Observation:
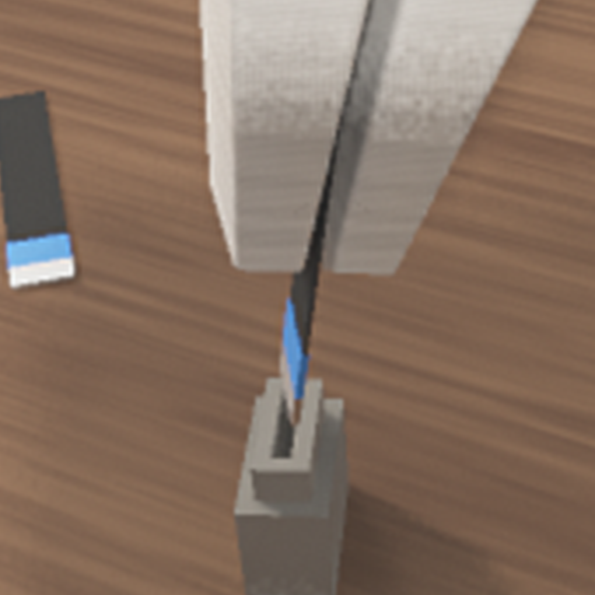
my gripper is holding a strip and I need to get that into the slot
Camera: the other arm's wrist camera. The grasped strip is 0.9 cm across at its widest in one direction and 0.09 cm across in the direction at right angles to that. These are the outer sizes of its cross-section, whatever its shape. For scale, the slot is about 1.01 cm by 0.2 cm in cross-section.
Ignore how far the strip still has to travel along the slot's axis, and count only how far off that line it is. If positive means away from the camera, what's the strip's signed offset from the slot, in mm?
-2.0 mm
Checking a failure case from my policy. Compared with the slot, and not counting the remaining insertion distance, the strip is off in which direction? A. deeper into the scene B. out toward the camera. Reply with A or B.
B
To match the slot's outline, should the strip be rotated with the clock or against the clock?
with
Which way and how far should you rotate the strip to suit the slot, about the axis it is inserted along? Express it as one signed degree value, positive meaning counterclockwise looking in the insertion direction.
-15°
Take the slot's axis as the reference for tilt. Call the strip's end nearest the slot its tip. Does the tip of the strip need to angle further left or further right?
Further right
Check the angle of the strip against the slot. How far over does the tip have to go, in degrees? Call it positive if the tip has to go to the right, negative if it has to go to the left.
+9°
